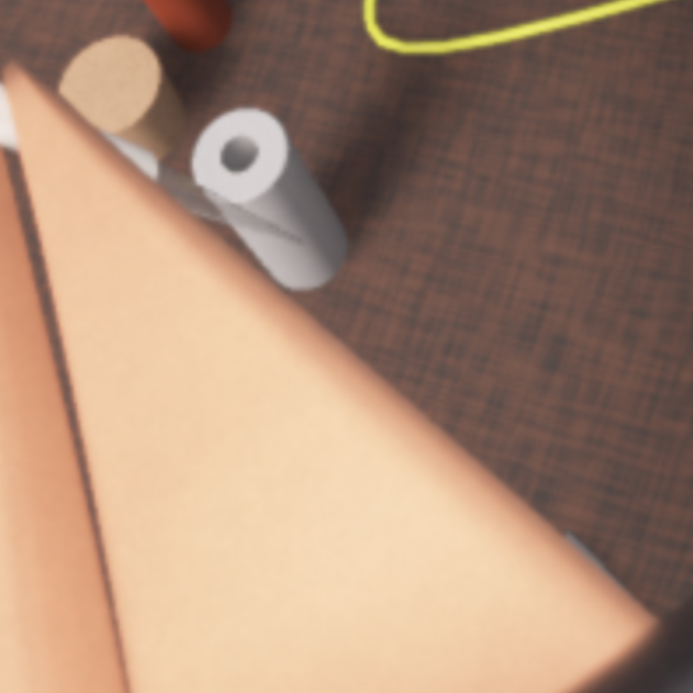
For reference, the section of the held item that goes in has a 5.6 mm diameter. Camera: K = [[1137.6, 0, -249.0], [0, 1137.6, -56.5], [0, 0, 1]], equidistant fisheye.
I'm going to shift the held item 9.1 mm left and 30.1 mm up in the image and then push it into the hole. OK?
No. Swing the held item's rear end 14.6° right and 3.1° up in the image, pivoting on its tip. Then make that move, and push it straight in.
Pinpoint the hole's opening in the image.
(239, 154)
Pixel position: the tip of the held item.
(302, 243)
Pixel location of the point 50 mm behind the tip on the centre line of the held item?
(141, 175)
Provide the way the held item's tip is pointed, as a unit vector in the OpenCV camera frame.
[0.80, 0.38, 0.47]
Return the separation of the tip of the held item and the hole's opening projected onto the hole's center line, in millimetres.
14.2 mm
